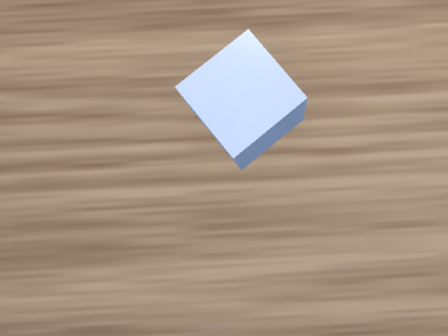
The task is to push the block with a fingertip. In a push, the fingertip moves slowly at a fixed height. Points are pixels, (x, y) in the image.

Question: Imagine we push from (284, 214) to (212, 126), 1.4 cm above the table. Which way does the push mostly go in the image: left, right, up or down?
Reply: up

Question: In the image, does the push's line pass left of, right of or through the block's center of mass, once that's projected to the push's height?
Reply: Left of it

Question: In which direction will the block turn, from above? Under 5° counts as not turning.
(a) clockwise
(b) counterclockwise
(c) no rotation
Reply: a
